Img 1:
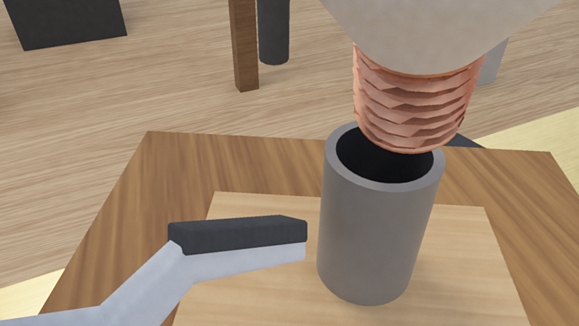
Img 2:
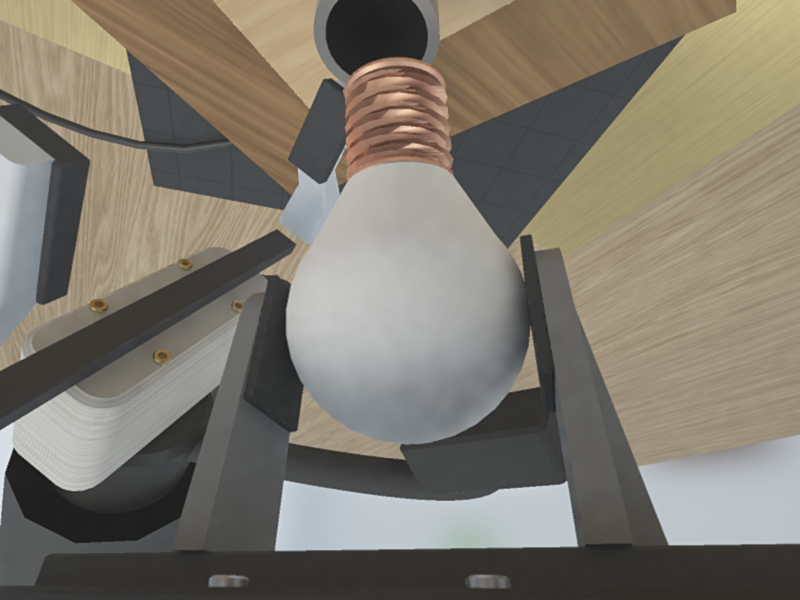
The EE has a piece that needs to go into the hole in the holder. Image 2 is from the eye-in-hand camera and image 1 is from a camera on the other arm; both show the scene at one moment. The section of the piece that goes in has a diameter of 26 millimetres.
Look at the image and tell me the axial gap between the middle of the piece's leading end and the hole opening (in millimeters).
15.9 mm
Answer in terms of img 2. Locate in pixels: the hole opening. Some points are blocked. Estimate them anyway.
(376, 39)
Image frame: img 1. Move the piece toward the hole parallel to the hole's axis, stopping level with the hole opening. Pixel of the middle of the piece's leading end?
(396, 163)
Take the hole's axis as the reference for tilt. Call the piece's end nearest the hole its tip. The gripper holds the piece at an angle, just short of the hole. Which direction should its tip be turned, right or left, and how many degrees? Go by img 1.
Left, 2 degrees
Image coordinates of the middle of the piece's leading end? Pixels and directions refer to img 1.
(407, 112)
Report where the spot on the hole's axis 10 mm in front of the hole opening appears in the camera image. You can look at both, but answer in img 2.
(375, 63)
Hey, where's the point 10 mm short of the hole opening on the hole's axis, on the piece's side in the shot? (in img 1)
(389, 120)
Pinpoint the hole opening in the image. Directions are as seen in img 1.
(384, 151)
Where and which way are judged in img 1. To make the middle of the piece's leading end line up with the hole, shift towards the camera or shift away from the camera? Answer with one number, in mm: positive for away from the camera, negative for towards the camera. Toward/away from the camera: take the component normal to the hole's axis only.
+4.3
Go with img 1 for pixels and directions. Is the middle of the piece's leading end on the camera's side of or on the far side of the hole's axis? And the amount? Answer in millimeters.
camera's side, 4.3 mm
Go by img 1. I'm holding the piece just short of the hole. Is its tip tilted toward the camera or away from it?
Away from the camera.
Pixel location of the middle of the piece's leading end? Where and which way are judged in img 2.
(395, 89)
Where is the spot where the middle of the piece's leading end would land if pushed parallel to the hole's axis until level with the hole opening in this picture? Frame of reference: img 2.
(395, 49)
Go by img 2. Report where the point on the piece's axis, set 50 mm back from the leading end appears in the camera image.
(406, 285)
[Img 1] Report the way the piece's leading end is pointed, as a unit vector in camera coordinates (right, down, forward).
[0.13, 0.54, 0.83]
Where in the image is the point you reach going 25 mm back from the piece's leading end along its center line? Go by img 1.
(420, 28)
